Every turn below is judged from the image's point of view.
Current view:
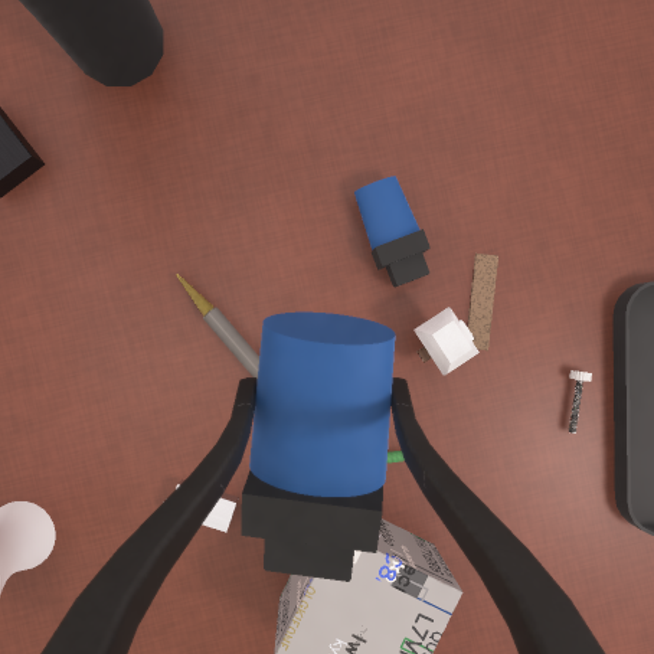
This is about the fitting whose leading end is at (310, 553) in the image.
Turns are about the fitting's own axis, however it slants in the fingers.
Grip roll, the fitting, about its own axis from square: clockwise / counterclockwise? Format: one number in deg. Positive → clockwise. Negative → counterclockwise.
6
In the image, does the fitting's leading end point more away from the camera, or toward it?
Away
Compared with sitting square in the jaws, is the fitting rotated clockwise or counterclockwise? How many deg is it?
6° clockwise
